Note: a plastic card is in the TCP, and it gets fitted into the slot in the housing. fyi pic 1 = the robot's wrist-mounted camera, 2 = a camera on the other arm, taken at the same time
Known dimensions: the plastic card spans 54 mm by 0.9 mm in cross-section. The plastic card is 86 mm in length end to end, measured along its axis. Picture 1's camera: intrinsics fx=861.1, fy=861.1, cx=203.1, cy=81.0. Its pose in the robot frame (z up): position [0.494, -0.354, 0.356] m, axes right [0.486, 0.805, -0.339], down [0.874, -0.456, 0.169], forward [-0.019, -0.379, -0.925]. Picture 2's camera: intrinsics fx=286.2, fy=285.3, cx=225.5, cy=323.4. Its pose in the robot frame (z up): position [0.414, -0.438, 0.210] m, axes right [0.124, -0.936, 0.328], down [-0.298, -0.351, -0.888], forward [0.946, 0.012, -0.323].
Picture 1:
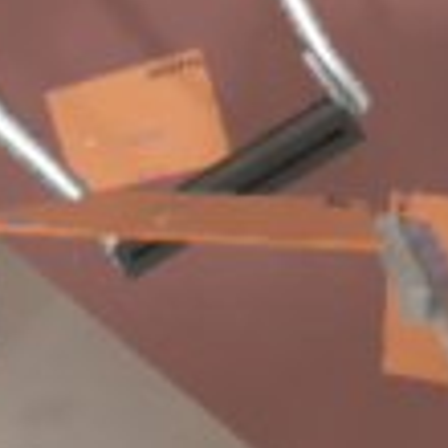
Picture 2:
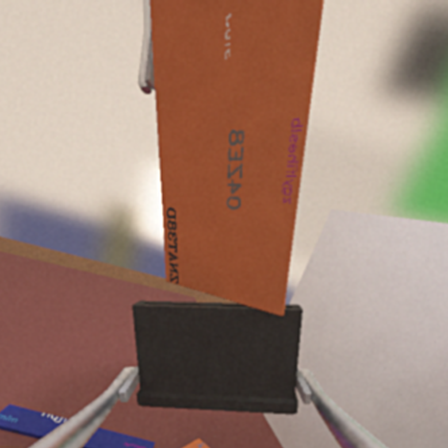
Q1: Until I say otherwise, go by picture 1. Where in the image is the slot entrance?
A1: (237, 194)
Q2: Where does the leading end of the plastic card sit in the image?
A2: (237, 196)
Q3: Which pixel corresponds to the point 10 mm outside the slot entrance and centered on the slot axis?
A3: (236, 201)
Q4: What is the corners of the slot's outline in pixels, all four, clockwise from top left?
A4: (130, 253), (340, 125), (345, 134), (135, 261)
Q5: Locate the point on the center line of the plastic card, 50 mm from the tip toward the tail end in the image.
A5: (200, 213)
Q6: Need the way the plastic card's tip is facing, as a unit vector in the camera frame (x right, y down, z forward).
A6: [0.16, 0.08, 0.98]
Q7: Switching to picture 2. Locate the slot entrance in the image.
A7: (216, 305)
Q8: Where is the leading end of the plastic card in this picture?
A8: (216, 296)
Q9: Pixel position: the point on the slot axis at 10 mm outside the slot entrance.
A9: (216, 278)
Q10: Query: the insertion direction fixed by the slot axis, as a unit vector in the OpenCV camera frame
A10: [-0.01, 0.95, 0.30]
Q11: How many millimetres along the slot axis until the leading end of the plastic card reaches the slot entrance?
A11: 3.3 mm
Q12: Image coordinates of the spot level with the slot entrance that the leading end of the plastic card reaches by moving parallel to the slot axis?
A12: (216, 305)
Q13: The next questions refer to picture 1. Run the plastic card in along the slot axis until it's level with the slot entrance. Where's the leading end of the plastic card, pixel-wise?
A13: (237, 194)
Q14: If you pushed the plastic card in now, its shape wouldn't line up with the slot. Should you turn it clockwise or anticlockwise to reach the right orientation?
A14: Turn it anticlockwise.
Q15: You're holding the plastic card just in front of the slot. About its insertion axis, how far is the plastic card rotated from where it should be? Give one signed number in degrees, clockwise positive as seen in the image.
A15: +33°
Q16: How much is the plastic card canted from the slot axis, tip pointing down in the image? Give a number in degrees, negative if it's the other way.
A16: 5
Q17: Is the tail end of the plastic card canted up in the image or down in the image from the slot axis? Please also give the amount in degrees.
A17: up, 5 degrees
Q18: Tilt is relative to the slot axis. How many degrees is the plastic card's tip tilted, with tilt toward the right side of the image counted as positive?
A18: 6°
